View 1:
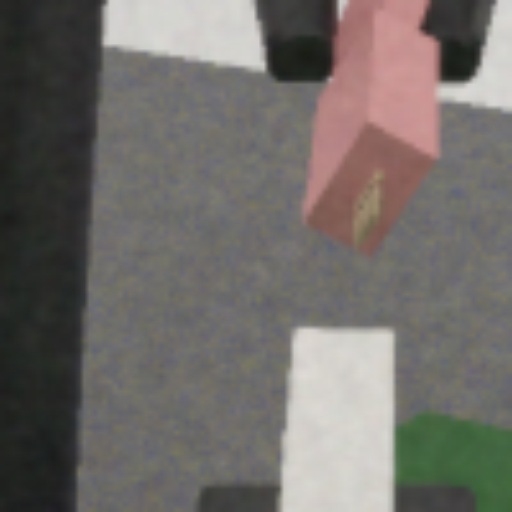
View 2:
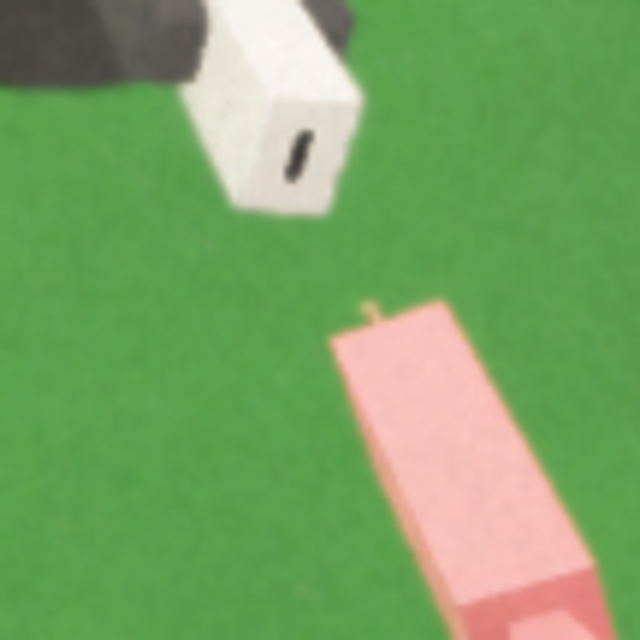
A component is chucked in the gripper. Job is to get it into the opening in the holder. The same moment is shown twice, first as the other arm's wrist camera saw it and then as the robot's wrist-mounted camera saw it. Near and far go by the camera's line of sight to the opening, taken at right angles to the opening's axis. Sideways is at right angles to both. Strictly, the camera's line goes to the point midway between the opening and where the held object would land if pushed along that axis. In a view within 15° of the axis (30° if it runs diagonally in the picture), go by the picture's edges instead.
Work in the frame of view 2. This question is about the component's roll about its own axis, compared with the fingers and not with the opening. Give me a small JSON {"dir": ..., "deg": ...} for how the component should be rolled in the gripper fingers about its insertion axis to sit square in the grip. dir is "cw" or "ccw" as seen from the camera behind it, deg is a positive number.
{"dir": "cw", "deg": 30}
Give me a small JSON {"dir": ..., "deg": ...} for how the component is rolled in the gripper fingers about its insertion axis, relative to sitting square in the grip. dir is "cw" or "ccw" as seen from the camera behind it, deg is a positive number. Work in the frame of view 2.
{"dir": "ccw", "deg": 30}
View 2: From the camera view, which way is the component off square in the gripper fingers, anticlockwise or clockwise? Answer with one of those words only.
anticlockwise
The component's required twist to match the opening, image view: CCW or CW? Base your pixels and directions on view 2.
CW
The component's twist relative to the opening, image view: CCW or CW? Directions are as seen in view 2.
CCW
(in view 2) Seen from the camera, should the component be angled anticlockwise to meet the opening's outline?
No
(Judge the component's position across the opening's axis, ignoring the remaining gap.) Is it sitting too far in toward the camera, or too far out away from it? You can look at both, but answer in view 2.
Too far in toward the camera
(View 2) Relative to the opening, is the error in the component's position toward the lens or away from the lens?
Toward the lens
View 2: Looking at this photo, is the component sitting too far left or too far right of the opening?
It's sitting too far left.
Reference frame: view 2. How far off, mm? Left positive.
1.0 mm
